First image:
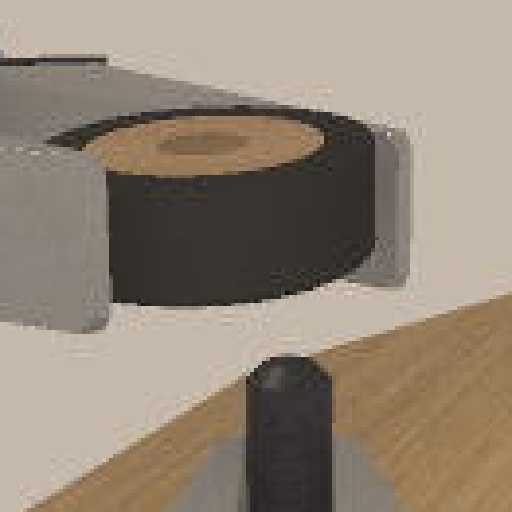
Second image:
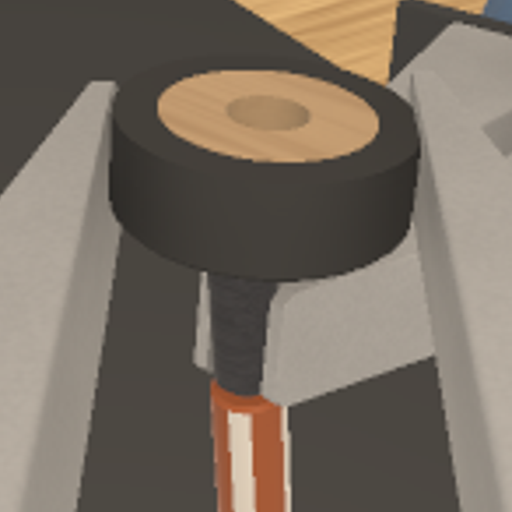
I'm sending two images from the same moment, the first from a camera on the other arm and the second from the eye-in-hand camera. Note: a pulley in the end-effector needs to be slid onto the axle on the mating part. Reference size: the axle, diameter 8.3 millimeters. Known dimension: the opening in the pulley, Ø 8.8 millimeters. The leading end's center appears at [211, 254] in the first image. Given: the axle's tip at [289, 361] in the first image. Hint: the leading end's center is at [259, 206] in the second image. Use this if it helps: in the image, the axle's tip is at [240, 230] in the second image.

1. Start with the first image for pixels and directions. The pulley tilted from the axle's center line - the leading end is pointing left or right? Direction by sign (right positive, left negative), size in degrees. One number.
+2

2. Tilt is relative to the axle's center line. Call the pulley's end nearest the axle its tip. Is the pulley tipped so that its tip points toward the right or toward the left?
Its tip points toward the right.

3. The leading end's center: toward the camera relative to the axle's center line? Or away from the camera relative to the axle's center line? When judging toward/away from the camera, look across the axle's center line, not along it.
Away

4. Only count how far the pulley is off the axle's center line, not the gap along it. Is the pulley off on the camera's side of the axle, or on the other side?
the other side

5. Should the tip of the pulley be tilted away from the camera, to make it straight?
No

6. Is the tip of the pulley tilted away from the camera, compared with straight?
Yes
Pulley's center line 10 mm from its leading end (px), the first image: [204, 152]
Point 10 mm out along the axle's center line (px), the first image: [288, 256]
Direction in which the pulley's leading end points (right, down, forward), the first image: [0.05, 0.89, 0.46]
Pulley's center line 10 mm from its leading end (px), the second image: [267, 119]
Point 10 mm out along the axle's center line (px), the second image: [236, 154]
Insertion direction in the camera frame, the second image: [0.04, 0.87, 0.49]
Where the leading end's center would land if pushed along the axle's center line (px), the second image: [262, 278]
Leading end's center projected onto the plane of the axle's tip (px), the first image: [213, 347]
